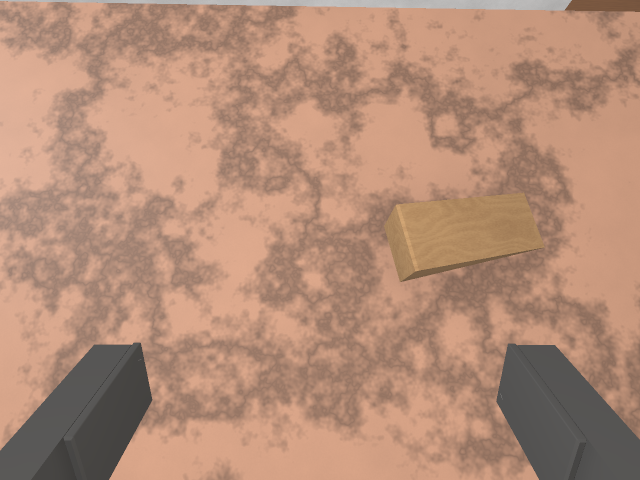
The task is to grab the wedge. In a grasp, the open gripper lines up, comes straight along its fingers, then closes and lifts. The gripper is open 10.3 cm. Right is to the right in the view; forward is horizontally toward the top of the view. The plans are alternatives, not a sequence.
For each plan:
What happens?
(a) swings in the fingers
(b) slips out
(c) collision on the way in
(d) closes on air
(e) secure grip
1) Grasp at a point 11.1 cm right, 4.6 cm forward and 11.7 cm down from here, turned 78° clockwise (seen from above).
e
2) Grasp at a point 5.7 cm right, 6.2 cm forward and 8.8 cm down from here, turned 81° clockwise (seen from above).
e
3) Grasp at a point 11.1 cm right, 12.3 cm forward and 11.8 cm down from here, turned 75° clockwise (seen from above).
c
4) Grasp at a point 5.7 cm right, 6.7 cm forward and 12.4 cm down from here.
c
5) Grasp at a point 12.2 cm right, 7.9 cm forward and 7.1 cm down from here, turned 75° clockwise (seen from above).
d
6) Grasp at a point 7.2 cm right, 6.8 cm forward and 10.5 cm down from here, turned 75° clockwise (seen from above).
e
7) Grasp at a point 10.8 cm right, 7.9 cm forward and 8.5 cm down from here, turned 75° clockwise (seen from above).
d
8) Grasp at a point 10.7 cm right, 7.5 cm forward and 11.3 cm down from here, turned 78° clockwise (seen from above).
e
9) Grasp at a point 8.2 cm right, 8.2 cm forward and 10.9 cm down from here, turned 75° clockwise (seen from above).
e
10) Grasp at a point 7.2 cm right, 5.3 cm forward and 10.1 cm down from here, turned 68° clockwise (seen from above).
e
